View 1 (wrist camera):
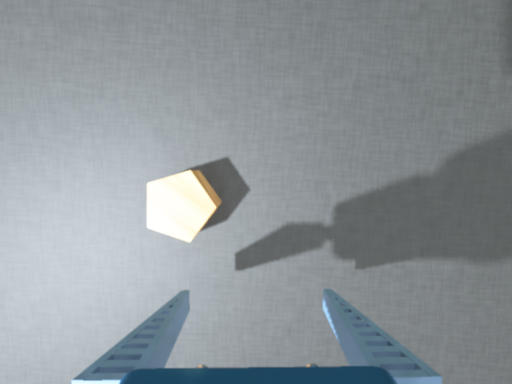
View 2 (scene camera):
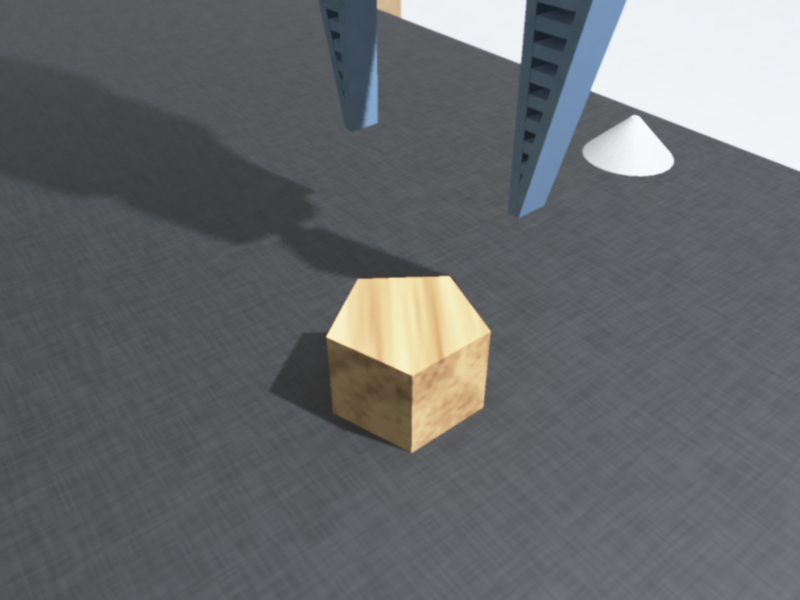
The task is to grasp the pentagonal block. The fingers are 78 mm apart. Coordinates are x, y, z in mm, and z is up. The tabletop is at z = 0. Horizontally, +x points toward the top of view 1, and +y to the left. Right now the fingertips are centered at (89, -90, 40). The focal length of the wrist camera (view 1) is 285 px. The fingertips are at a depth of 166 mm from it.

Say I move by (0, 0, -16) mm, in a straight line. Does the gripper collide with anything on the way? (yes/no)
no

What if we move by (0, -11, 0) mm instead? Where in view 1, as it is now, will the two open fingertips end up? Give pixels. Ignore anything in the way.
(209, 300) and (342, 298)

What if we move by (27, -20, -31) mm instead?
(228, 241) and (342, 240)
